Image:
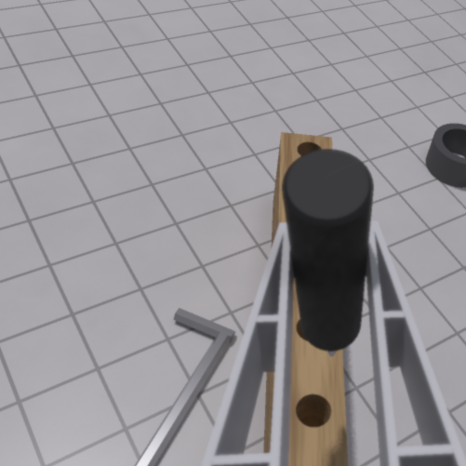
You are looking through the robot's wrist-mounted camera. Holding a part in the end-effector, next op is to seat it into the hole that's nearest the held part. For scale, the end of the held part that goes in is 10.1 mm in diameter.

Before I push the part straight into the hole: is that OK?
Not yet. Swing the part's top 5.4° right and 14.4° to the far side, pivoting on its tip. Shift the part 2.1 mm to the near side. Then guide it straight in.
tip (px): [331, 353]
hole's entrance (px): [313, 410]
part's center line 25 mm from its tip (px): [331, 327]
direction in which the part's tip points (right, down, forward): [-0.05, 0.48, 0.88]
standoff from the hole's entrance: 38.1 mm
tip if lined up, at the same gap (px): [328, 358]
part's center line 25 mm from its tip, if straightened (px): [343, 311]
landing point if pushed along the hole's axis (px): [317, 405]
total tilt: 15.4°
